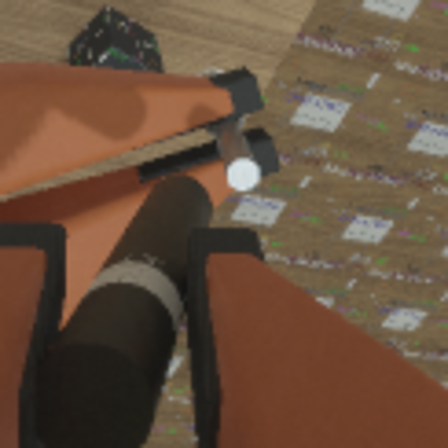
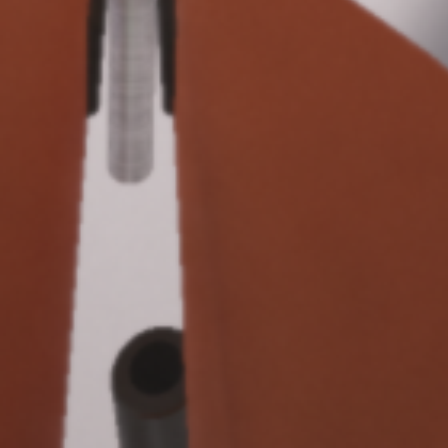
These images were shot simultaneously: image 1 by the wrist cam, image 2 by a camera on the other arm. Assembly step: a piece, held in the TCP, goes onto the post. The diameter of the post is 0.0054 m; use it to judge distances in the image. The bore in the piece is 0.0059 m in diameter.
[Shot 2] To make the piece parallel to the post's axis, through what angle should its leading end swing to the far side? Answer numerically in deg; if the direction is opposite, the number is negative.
-7.2
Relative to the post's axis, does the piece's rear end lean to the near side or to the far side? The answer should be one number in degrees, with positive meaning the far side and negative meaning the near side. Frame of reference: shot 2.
-7.2
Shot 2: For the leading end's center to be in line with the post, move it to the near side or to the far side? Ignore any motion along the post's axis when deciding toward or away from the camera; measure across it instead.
Far side
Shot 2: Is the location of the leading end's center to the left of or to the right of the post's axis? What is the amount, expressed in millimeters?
Right, 3 mm
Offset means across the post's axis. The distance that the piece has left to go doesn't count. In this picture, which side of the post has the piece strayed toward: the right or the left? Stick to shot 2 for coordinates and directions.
It has strayed toward the right.
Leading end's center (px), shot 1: (179, 206)
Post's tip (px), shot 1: (243, 175)
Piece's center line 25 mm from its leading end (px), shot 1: (154, 262)
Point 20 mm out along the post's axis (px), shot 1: (260, 221)
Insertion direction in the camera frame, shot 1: [-0.05, -0.16, 0.99]
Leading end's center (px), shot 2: (156, 367)
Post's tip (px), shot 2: (130, 165)
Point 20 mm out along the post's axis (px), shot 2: (128, 315)
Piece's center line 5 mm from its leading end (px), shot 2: (163, 414)
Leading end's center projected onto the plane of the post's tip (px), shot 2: (158, 250)
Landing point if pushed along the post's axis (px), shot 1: (175, 176)
